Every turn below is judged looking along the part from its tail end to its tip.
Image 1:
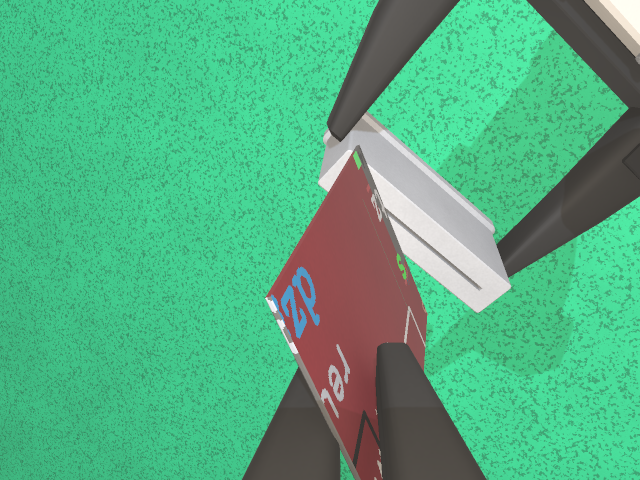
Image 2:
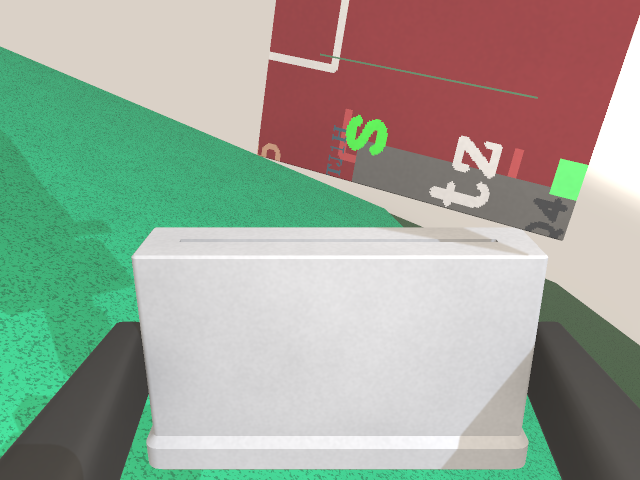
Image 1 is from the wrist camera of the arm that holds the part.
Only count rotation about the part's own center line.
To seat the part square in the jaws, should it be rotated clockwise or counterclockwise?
Clockwise
